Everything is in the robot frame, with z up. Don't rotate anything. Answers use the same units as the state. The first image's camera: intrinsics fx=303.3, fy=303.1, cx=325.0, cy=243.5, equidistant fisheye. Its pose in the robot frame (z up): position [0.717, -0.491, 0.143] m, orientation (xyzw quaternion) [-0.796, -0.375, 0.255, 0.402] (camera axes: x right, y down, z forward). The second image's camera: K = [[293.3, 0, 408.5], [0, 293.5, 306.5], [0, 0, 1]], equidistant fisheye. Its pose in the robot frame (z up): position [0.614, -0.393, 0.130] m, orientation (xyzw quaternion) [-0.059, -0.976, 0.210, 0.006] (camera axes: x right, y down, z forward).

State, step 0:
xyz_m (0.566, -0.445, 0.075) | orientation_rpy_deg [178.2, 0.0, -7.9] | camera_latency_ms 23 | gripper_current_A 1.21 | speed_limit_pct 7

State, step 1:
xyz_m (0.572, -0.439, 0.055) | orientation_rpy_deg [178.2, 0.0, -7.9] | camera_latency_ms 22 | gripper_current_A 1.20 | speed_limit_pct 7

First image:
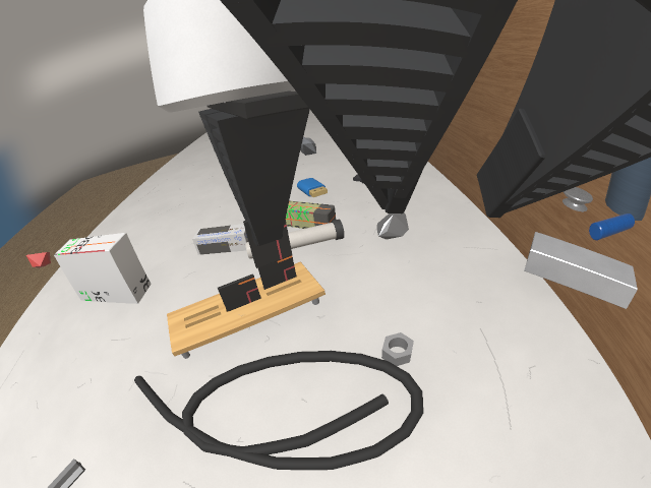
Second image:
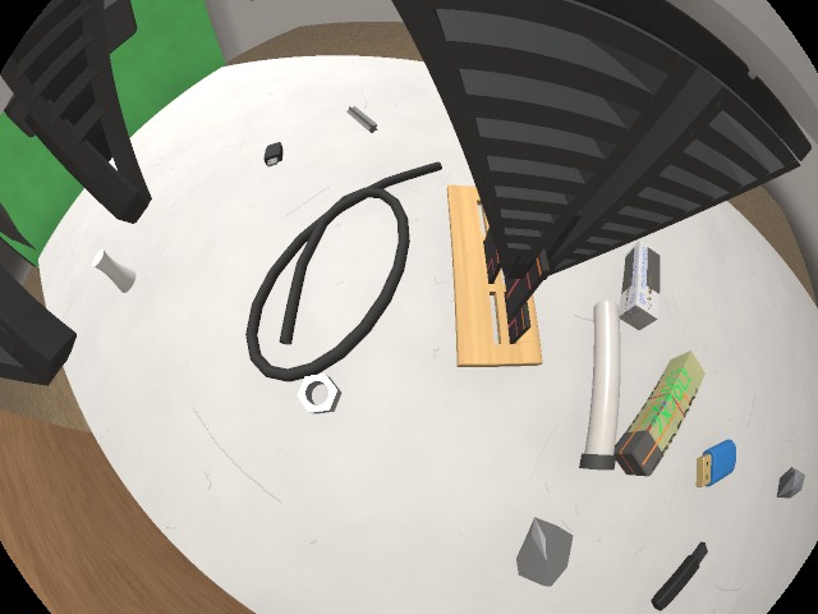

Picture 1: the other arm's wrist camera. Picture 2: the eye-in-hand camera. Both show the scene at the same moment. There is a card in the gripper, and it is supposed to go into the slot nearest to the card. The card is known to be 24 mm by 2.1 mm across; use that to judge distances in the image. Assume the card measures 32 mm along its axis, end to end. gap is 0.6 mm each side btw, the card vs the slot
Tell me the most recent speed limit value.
7%

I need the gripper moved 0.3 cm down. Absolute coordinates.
(0.572, -0.439, 0.052)

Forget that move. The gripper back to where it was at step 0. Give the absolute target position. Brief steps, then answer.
Now at (0.572, -0.439, 0.055)
Move by (-0.006, -0.006, 0.020)
x: 0.572 - 0.006 = 0.566
y: -0.439 - 0.006 = -0.445
z: 0.055 + 0.020 = 0.075
Answer: (0.566, -0.445, 0.075)

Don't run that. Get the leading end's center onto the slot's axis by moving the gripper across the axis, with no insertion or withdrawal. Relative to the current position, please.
(-0.001, 0.002, 0.000)
